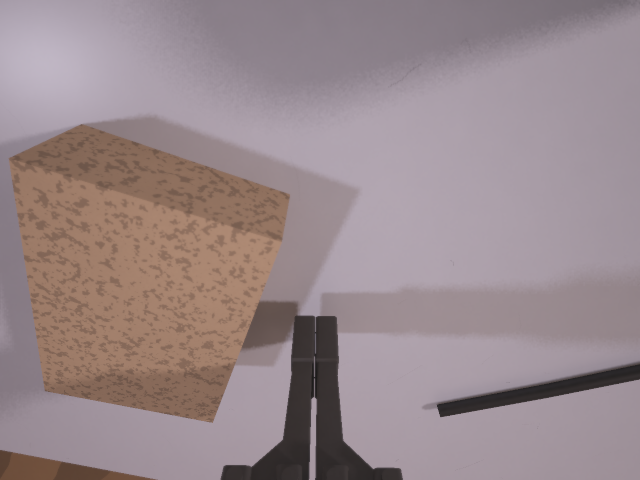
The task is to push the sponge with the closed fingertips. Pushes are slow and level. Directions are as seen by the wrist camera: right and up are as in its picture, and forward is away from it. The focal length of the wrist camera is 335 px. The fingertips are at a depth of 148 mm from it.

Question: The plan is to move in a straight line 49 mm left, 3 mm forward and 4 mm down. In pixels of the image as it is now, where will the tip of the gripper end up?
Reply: (206, 342)

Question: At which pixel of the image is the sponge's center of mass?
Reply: (158, 299)

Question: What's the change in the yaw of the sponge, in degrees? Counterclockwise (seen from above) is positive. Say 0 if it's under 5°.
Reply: -19

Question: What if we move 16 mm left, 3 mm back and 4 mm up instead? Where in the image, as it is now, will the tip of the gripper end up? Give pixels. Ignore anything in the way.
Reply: (278, 328)

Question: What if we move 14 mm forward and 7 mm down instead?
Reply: (315, 341)

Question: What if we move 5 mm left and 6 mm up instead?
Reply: (303, 323)
